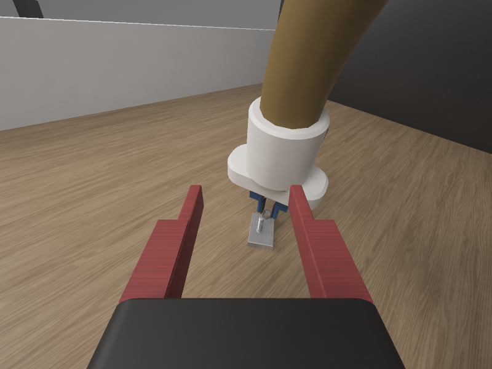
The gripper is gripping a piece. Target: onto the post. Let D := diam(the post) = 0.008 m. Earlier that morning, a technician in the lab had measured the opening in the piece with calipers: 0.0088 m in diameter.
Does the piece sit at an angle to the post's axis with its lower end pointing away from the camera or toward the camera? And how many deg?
Unclear from this view: somewhere between 8.0° away and 44.0° away. A closer look or another angle would help.
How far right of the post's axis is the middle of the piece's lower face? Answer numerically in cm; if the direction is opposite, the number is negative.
0.57
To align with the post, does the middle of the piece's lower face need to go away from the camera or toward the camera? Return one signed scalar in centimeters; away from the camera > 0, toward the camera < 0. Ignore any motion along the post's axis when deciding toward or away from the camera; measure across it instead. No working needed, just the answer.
0.20
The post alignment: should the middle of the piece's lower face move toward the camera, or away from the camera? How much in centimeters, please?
away, 0.20 cm
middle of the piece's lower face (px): [266, 215]
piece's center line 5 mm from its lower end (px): [266, 213]
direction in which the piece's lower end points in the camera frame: [-0.05, 0.63, 0.77]
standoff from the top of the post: 0.88 cm
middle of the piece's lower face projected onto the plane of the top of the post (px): [265, 219]
